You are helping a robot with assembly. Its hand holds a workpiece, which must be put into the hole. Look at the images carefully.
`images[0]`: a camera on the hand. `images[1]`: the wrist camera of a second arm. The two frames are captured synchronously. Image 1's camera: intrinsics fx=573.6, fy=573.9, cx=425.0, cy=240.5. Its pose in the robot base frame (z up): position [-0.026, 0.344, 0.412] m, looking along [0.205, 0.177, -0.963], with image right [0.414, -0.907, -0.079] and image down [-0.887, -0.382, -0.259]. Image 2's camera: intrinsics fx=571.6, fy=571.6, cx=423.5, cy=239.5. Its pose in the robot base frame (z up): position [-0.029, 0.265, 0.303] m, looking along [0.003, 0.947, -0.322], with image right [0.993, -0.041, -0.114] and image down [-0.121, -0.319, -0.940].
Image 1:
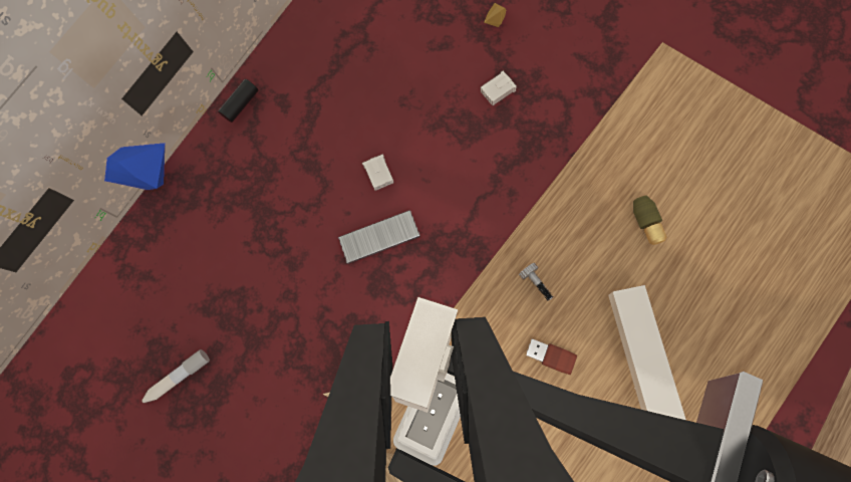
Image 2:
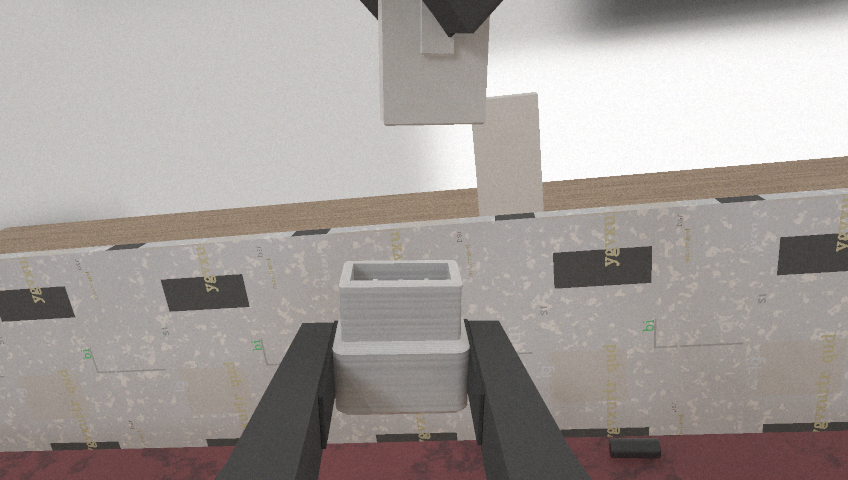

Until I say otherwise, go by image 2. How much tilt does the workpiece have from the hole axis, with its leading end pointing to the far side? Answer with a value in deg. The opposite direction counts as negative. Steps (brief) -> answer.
If it were straight, the workpiece would be seen about 82° from end-on
It's seen about 82° from end-on
Its back end leans 82 - 82 = 0°
Answer: 0
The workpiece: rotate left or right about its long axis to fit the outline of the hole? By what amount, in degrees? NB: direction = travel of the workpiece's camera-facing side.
Left, 7 degrees
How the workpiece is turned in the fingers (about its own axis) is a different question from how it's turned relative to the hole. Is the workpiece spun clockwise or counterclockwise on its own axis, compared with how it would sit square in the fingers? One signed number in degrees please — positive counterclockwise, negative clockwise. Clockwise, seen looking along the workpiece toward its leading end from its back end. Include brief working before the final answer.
Across its leading end, its midline runs from (381, 122) to (479, 121)
Square in the fingers, that would run from (387, 125) to (472, 118)
So it's rolled about 22° clockwise
Answer: -22
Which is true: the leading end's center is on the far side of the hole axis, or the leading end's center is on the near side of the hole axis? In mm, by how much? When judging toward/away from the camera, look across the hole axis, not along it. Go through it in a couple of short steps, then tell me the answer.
Leading end at (431, 122), hole at (400, 271)
Gap along the axis ≈ 23.5 mm
Pushed straight in, it lands at (429, 260)
Its miss has a component of 10.5 px to the far side
Scale that way ≈ 2.3 px/mm
Offset = 10.5 / 2.3 = 4.6 mm
Answer: Far side, 4.6 mm
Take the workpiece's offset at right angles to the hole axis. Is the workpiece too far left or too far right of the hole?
right
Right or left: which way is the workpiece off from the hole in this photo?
It's off to the right.
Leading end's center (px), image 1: (423, 369)
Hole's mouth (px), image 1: (432, 411)
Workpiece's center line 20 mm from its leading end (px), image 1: (422, 352)
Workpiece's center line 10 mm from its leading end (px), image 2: (432, 55)
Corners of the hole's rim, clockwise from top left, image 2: (353, 263), (447, 262), (451, 279), (349, 280)
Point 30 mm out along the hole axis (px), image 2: (399, 81)
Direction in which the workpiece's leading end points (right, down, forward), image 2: [-0.01, 0.94, 0.34]
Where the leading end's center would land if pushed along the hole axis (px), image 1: (424, 383)
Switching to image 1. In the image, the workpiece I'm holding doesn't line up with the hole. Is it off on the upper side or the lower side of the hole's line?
upper
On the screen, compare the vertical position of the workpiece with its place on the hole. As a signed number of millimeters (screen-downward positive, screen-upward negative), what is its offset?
-6.4 mm
